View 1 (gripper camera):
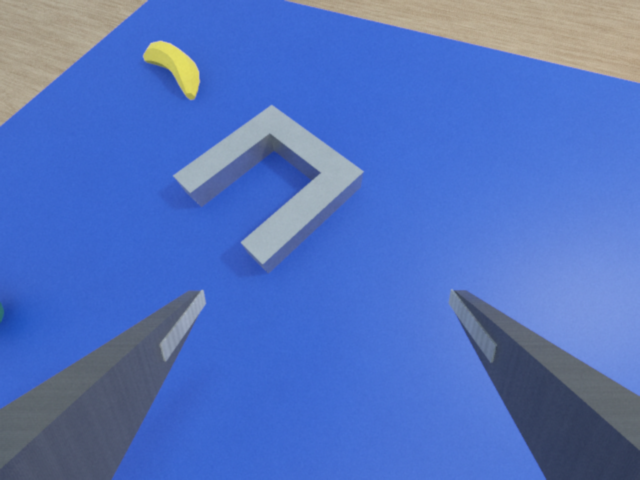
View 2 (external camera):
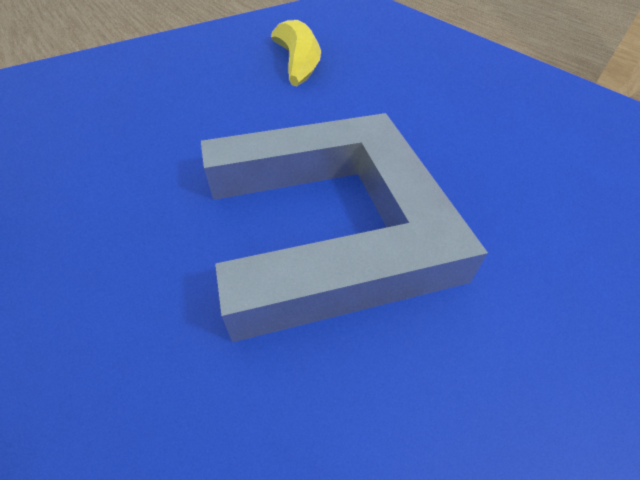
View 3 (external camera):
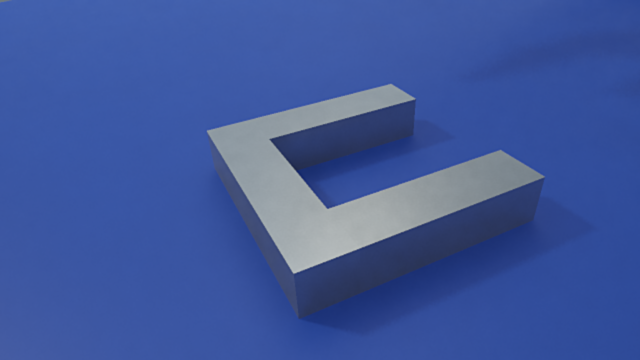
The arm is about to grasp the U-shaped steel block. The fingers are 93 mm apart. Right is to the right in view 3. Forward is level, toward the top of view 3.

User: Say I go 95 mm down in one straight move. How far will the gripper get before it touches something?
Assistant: All the way
